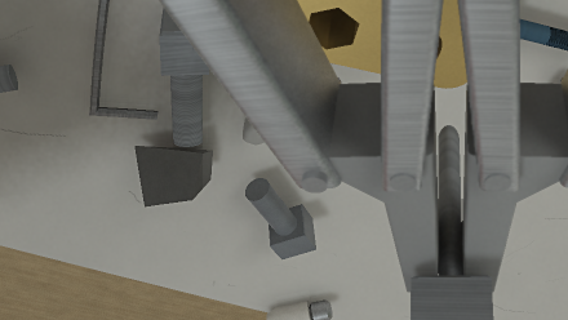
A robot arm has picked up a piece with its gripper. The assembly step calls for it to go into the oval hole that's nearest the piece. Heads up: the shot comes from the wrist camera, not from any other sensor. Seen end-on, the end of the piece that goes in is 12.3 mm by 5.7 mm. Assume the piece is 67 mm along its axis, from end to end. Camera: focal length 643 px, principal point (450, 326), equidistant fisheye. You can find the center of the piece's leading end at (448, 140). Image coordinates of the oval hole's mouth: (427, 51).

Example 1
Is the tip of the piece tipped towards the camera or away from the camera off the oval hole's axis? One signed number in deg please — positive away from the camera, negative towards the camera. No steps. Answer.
0
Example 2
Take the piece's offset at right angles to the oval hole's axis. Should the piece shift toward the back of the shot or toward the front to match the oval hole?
Toward the front
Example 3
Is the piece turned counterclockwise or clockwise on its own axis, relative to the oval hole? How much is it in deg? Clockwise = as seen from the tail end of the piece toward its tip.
Counterclockwise, 20°
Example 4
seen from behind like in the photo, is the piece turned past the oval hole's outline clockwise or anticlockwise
anticlockwise
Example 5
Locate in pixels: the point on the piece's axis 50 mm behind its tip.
(451, 308)
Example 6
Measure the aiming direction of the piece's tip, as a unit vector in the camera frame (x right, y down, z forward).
[-0.01, -0.90, 0.43]
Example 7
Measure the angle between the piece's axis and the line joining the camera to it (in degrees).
48°
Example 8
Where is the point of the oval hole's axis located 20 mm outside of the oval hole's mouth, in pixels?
(426, 97)
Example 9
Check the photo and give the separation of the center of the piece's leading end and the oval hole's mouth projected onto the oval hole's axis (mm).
32.0 mm
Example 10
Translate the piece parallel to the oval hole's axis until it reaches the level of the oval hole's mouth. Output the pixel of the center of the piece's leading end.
(447, 62)
